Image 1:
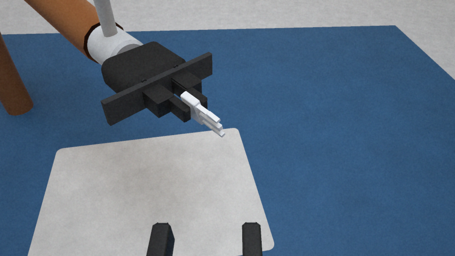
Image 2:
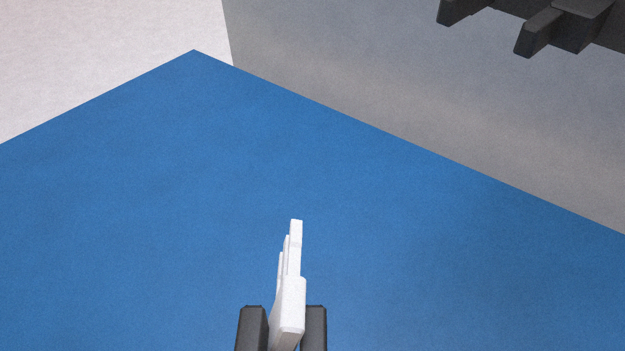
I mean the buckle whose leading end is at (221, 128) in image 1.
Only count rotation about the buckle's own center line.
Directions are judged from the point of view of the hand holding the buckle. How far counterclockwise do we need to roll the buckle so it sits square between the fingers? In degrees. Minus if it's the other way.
16

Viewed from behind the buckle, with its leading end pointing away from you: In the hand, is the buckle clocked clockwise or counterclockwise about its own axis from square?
clockwise

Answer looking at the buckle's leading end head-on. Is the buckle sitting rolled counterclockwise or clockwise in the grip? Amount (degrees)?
16° counterclockwise

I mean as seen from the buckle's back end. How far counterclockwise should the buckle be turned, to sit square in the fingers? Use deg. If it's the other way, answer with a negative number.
16
